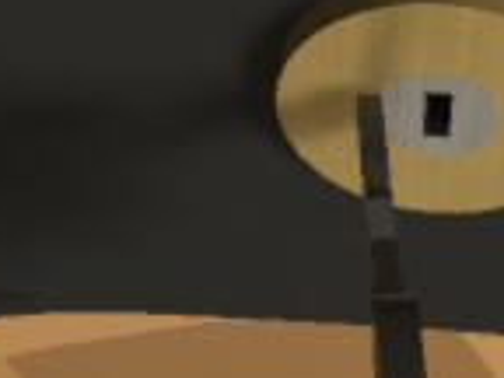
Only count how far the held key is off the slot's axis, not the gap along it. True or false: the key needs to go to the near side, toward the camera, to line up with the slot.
False

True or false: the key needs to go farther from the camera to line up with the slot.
True

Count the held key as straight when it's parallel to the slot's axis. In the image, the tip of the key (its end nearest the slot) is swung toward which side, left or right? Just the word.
left

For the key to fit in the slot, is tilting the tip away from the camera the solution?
No

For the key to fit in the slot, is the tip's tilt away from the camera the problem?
Yes

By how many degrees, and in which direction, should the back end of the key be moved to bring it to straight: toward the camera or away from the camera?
5°, away from the camera

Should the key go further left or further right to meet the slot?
right

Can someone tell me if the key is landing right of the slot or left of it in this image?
It's landing left of it.
